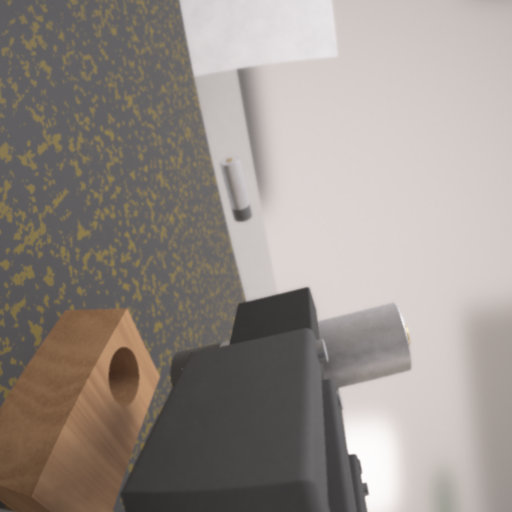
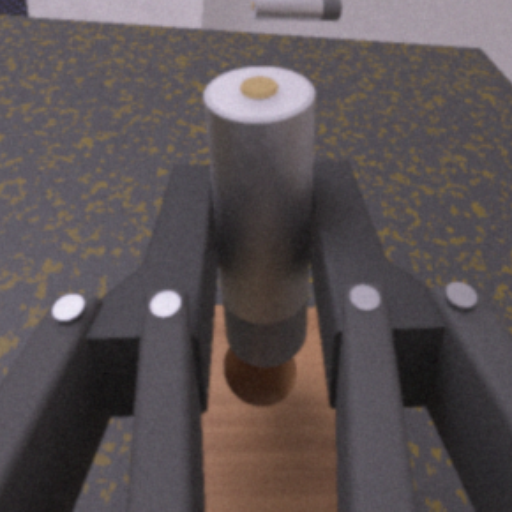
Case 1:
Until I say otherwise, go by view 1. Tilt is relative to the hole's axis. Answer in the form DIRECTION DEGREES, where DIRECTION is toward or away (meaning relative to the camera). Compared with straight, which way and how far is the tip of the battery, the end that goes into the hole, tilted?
away 3

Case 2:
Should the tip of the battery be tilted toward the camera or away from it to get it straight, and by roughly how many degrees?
Toward the camera, 3°

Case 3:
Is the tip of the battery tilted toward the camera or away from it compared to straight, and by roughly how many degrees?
Away from the camera, 3°

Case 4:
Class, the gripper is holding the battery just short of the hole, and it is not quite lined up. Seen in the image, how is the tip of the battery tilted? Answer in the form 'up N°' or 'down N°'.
down 9°

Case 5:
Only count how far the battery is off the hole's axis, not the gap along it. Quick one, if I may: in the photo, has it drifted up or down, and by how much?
Down, 1.4 mm

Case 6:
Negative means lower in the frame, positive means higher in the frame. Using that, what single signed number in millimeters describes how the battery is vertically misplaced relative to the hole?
-1.4 mm

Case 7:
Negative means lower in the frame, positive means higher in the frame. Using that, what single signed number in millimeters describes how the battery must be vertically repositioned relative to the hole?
+1.4 mm

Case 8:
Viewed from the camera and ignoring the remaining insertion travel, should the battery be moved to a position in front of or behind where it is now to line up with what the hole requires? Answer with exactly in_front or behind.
behind

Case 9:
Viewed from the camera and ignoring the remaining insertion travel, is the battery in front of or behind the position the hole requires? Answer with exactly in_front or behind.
in_front

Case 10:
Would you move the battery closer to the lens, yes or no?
No
